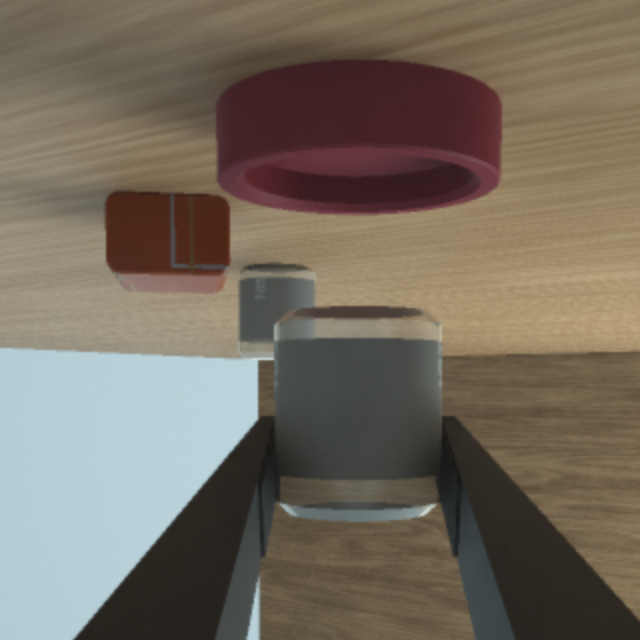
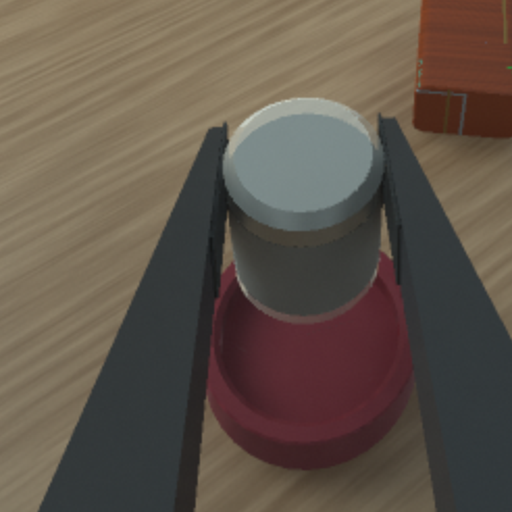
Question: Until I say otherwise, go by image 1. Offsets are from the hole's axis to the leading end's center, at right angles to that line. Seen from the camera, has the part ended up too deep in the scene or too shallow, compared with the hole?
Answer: Too deep
